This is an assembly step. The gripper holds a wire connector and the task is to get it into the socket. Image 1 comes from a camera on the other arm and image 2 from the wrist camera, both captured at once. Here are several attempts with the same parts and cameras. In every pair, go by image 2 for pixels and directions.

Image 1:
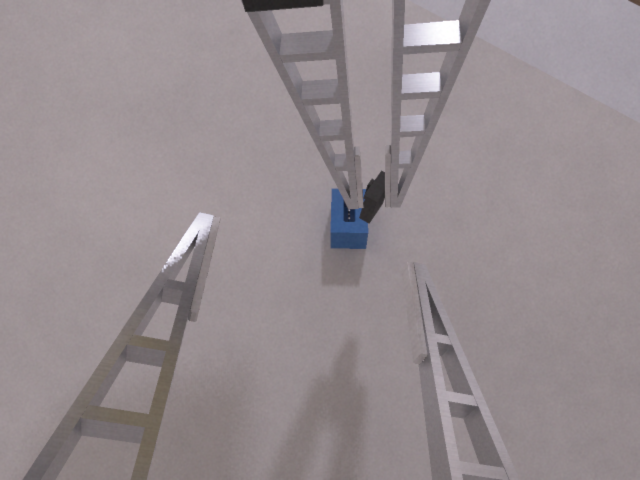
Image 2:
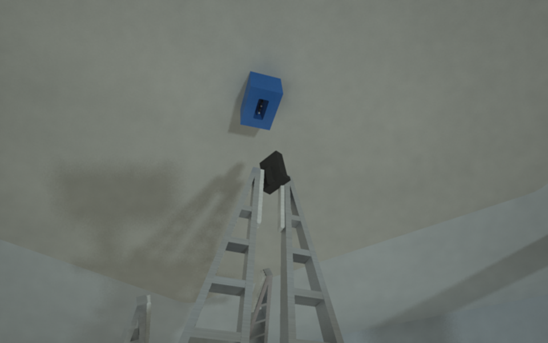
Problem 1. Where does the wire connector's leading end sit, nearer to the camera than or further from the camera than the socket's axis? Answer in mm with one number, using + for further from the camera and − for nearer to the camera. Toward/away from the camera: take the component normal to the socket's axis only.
14
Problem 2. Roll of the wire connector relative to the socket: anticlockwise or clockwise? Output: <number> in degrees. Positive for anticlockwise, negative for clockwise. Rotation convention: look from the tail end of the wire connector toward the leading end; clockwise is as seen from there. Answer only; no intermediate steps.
-30
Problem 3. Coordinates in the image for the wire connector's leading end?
[270, 158]
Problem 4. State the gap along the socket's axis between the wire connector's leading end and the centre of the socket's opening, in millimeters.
19

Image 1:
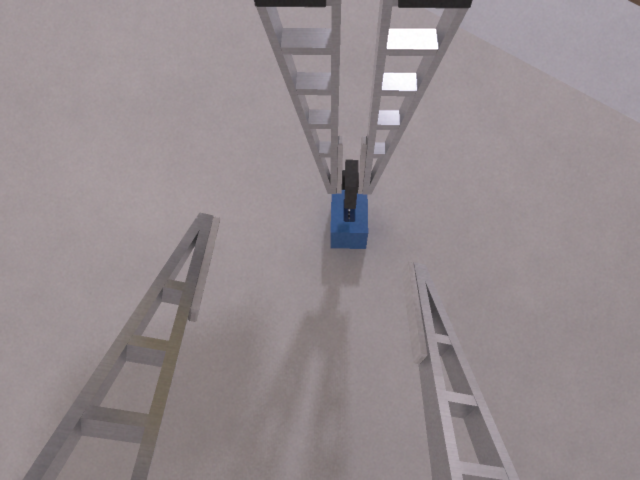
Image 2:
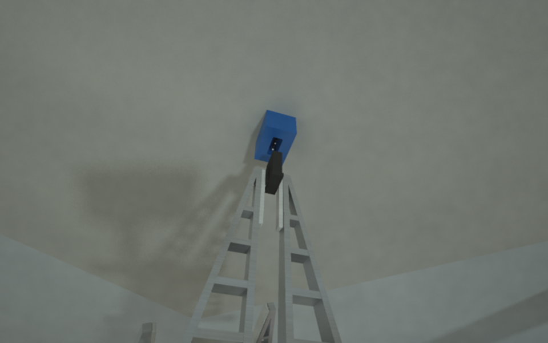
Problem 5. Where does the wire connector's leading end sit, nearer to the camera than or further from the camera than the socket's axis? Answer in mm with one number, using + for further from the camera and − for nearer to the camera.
0
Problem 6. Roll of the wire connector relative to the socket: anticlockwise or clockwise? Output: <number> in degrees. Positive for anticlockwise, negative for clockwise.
0
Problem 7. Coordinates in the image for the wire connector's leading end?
[274, 159]
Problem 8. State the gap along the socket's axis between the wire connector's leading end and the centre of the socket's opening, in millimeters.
9
